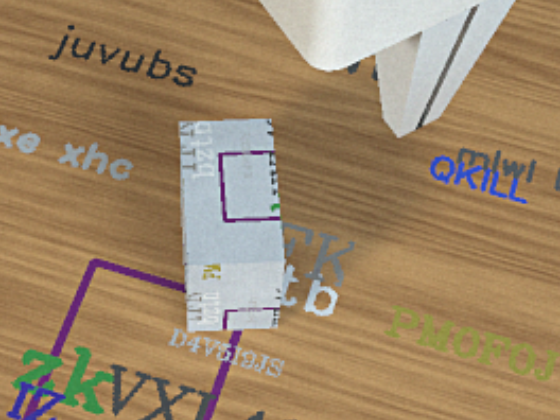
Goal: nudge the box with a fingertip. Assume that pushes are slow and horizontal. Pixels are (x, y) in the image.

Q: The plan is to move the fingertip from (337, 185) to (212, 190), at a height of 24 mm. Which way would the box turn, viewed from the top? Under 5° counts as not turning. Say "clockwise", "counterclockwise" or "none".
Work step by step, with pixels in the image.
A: In the image, it goes mostly left.
The center of mass is at (229, 226). Projected to the push's height, it's at (228, 230).
The push's line passes above the center of mass.
Pushing left, above the center of mass, turns it counterclockwise.
Answer: counterclockwise
